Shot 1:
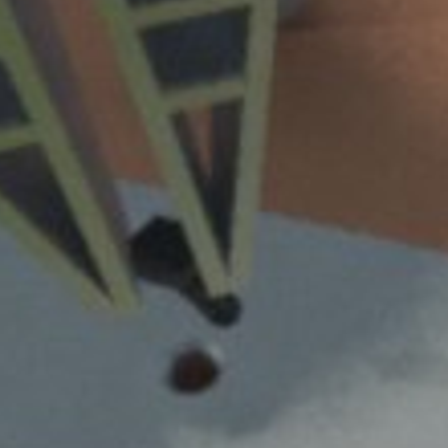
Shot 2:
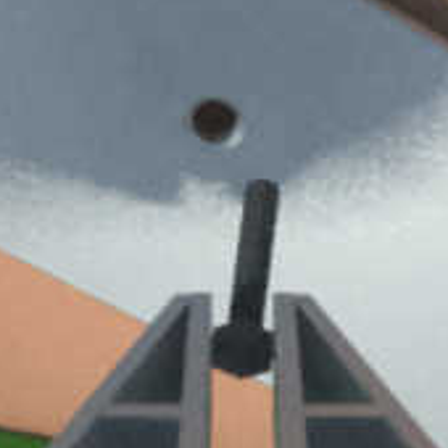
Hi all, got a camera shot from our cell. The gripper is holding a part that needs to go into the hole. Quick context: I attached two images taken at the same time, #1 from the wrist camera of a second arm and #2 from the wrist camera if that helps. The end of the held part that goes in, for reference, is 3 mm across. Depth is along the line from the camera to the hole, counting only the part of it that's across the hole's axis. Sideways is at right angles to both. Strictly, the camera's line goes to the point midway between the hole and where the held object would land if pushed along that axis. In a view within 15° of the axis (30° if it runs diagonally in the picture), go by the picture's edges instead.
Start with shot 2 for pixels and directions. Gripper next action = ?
Swing the part's tail end 6° right and 18° closer to the camera, pivoting on its tip. Shift the part 4 mm left and 2 mm closer to the camera. Then guide it straight in.

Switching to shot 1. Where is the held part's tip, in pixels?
(223, 310)

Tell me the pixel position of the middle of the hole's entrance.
(192, 367)

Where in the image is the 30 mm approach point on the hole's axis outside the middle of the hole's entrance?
(103, 148)

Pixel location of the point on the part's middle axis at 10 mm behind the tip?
(192, 278)

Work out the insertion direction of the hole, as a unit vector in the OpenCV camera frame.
[-0.01, 0.51, 0.86]

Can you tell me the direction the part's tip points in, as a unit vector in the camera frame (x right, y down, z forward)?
[-0.01, 0.20, 0.98]

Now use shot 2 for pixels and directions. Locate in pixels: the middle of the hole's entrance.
(214, 125)

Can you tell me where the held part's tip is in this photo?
(262, 190)

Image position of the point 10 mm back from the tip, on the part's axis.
(251, 279)

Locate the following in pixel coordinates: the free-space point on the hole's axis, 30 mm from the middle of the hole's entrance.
(208, 301)

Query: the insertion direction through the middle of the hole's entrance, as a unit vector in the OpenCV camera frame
[0.00, -0.56, 0.83]

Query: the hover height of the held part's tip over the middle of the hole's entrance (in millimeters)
9

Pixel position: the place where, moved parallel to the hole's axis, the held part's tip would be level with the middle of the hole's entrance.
(261, 141)

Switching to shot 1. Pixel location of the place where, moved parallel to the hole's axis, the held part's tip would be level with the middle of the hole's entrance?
(246, 371)

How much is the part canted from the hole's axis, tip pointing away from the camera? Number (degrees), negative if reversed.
+17

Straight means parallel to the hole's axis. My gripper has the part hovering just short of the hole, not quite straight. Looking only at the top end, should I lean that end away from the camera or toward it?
Away from the camera.

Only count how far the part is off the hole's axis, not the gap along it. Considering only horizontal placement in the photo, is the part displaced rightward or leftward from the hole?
It's displaced rightward.
